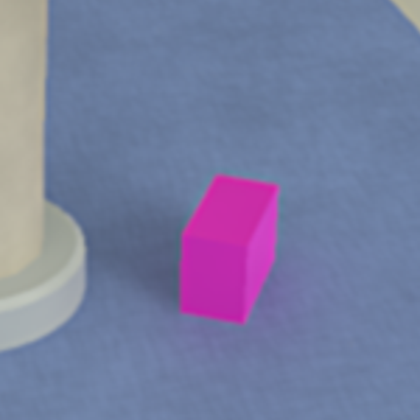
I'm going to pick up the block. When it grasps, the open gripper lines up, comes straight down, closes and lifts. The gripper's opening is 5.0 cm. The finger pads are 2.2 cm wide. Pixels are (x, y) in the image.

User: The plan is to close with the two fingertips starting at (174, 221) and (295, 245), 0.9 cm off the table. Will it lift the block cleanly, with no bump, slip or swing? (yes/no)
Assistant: yes
